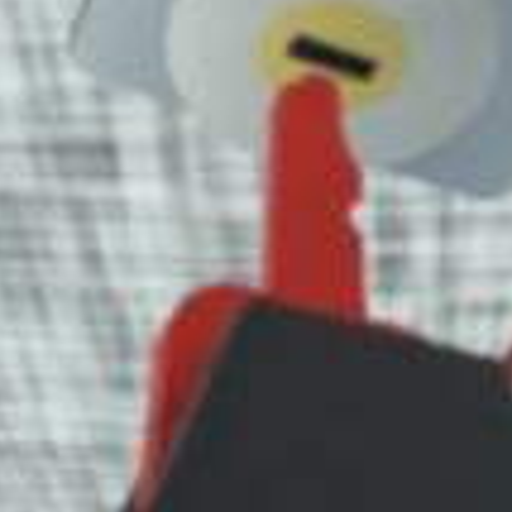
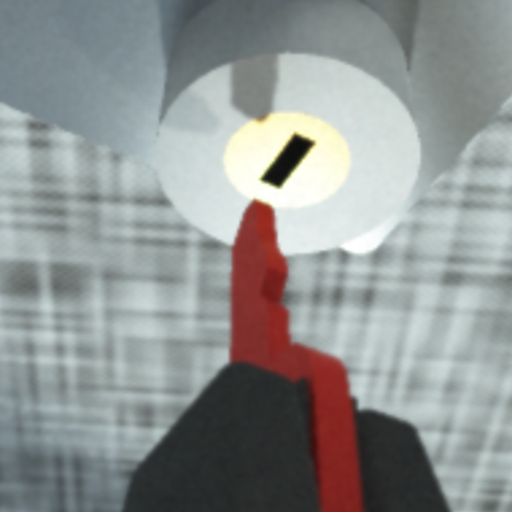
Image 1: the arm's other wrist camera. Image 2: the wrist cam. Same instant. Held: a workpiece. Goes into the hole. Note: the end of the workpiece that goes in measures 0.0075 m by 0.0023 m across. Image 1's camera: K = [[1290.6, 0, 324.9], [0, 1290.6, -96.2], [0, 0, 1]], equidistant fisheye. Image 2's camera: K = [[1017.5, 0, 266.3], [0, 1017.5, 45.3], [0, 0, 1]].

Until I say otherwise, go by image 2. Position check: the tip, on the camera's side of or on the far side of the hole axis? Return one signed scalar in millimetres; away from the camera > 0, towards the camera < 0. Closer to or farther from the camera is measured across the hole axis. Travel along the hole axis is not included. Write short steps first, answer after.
Image 2: tip at [258, 207], hole at [287, 161]
Image 1: tip at [318, 83], hole at [332, 58]
Let g be the gap along the axis, d the offset away from image 2's camera, and s the offset to the right in image 2
s ≈ -3.0 mm
In image 2 it looks 4.8 mm out along the axis: 0.66 g + 0.75 d + 0.02 s = 4.8
In image 1 it looks -1.1 mm across the axis (right is positive): -0.99 d + 0.1 s = -1.1
Solving: g = 6.4 mm, d = 0.8 mm
Answer: 0.8
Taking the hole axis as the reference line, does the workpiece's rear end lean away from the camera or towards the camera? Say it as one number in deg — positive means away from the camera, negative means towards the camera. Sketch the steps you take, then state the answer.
If it were straight, the workpiece would be seen about 44° from end-on
It's seen about 44° from end-on
Its rear end leans 44 - 44 = 0°
Answer: 0
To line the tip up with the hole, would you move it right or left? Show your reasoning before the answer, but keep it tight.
Tip at [258, 207], hole at [287, 161]
Gap along the axis ≈ 6.4 mm
Pushed straight in, it lands at [259, 166]
Its miss has a component of 27.3 px left
Scale that way ≈ 9.2 px/mm
Offset = 27.3 / 9.2 = 3.0 mm
Answer: right
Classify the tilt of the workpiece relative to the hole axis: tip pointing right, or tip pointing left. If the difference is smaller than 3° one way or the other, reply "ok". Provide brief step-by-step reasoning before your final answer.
Tip at [258, 207]
10 mm back along its center line: [259, 280]
If it were straight, that would be at [256, 280]
The difference has a component of 3.1 px right
At about 10.44 px/mm, that's 3.1 / 10.44 = 0.3 mm
Its rear end leans asin(0.3 / 10) = 2° that way, so its tip points left
Answer: ok
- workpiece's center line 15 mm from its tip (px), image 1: [316, 227]
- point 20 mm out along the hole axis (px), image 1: [329, 234]
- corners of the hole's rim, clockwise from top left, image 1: [295, 31], [382, 61], [368, 83], [282, 55]
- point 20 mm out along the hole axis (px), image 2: [287, 305]
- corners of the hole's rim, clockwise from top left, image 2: [294, 130], [318, 141], [280, 190], [256, 180]
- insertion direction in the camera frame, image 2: [0.01, -0.57, 0.82]
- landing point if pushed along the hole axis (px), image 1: [319, 33]
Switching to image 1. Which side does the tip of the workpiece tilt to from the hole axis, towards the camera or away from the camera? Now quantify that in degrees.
2° towards
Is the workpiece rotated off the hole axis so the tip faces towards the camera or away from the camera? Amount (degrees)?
2° towards
